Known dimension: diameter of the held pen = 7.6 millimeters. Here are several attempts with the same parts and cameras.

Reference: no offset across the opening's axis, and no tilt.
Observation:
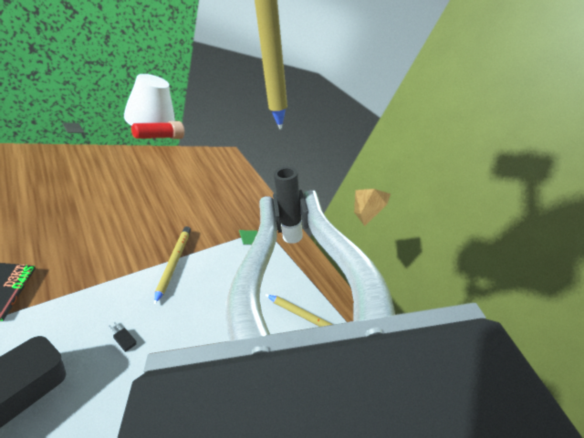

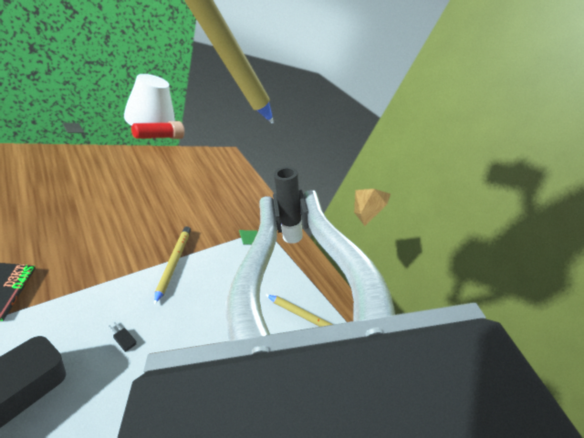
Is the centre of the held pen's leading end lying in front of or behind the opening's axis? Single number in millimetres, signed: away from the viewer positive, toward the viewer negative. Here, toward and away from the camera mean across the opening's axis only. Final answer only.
-2
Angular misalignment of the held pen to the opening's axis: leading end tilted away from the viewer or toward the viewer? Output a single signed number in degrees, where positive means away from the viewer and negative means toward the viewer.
6
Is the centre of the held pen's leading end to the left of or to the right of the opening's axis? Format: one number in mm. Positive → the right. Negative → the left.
-3
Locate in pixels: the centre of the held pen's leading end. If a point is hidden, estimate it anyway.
[272, 122]
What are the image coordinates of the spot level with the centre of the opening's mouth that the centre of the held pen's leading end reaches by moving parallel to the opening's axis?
[279, 175]

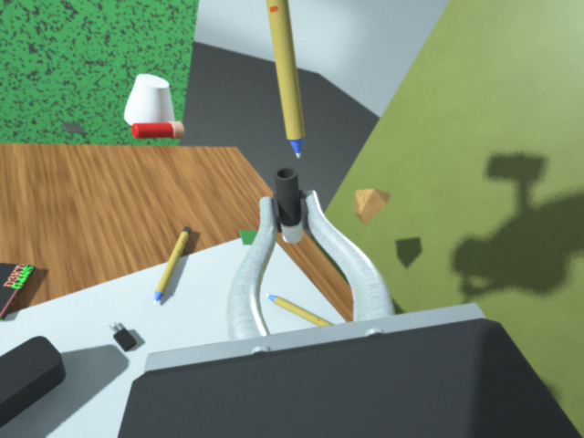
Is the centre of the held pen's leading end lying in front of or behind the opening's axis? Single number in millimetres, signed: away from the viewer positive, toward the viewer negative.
-6
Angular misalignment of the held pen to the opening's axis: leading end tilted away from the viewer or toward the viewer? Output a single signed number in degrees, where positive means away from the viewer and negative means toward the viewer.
-10
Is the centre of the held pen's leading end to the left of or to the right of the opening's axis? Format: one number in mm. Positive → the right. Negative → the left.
7
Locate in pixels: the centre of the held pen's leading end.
[298, 157]
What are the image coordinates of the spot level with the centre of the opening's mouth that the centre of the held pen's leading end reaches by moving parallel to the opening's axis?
[300, 178]

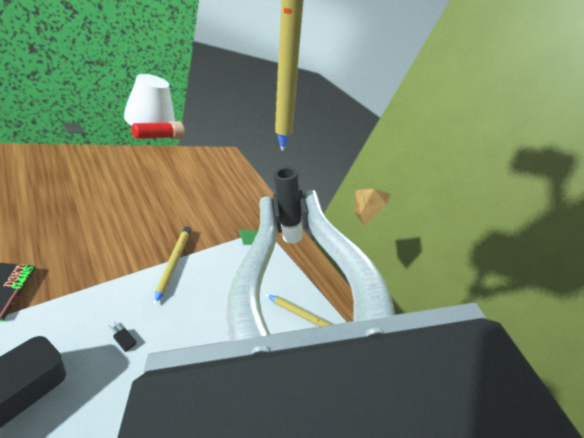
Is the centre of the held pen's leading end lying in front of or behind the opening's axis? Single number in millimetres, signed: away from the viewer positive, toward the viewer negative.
4
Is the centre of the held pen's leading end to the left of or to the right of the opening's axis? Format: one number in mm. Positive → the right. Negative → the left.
0
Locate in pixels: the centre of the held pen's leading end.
[282, 150]
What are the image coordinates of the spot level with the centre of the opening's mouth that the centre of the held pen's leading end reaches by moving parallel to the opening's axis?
[284, 169]

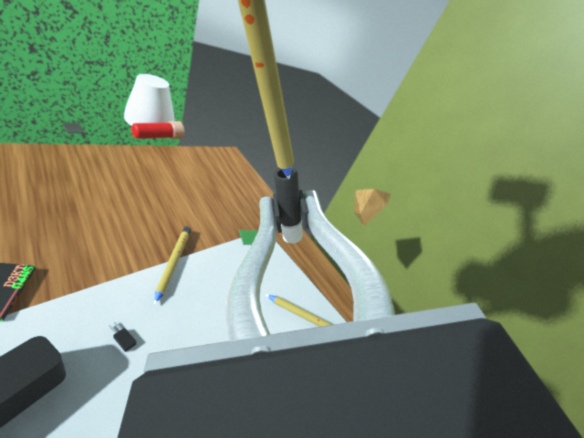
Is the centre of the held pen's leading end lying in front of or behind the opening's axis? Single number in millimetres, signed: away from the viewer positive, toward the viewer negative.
-5
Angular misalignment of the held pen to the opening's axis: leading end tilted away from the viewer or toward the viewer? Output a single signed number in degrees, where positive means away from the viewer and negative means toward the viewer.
9
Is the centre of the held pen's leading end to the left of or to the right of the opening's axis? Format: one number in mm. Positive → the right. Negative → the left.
1
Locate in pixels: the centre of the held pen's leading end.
[288, 178]
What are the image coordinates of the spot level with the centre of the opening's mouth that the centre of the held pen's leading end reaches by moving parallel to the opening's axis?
[288, 178]

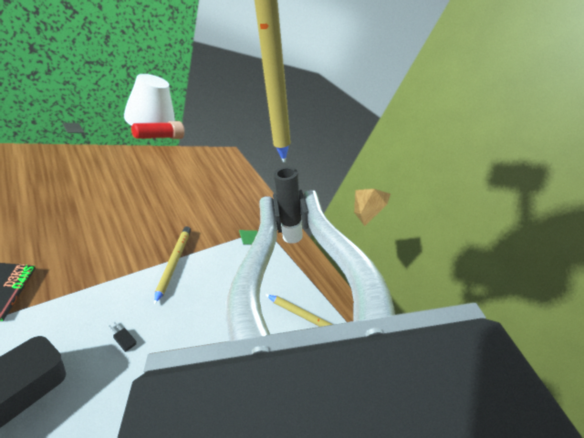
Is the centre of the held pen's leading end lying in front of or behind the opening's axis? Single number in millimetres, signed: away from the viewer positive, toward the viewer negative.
-1
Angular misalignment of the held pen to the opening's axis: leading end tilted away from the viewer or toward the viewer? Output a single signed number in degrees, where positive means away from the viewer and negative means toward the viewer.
0
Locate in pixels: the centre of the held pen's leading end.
[284, 161]
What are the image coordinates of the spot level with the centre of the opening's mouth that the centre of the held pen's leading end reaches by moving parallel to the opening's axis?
[285, 174]

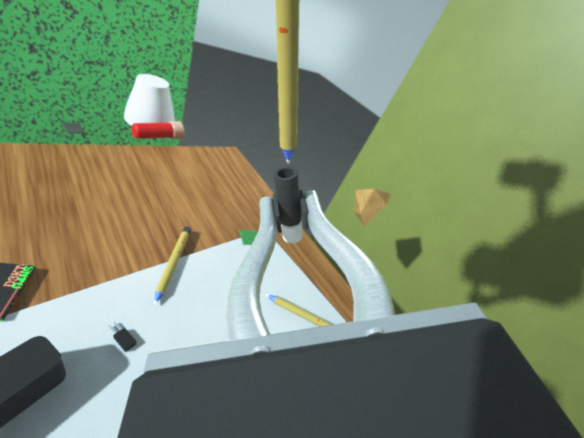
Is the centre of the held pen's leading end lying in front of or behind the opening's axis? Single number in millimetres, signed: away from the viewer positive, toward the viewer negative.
-1
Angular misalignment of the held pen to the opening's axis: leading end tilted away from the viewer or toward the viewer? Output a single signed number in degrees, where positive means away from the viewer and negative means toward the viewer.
3
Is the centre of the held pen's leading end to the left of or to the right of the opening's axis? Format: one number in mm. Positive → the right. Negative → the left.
2
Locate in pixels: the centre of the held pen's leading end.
[288, 163]
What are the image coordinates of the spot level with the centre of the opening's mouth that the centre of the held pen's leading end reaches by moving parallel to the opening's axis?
[289, 174]

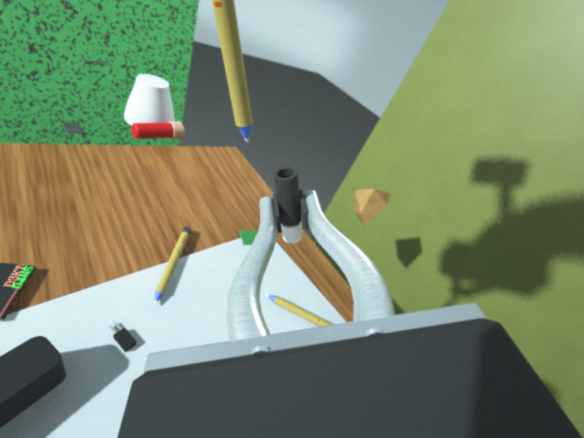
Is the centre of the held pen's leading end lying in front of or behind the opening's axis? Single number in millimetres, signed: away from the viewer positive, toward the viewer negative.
11
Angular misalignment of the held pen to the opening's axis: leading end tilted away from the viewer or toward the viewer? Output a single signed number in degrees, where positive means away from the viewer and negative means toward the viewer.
1
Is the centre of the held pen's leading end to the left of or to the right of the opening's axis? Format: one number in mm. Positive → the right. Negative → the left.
-16
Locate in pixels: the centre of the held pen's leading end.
[247, 141]
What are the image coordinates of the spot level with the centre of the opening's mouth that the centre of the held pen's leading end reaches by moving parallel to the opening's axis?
[252, 165]
